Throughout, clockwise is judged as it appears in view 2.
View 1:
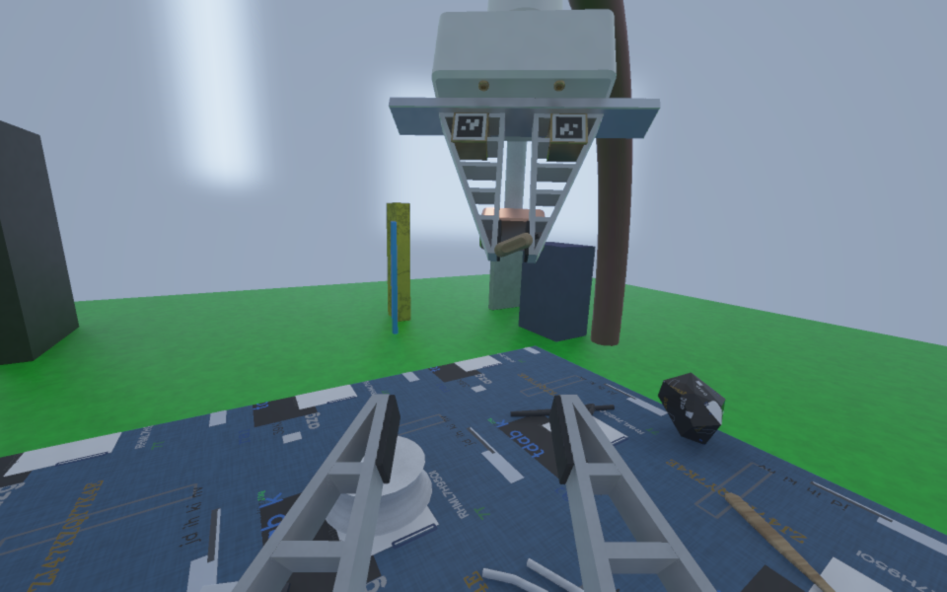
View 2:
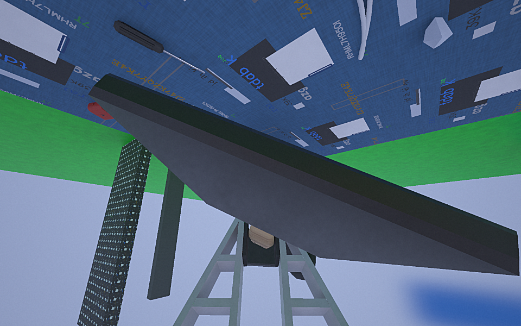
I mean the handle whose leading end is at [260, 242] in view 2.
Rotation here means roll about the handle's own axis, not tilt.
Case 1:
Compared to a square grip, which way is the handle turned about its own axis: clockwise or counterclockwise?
Clockwise
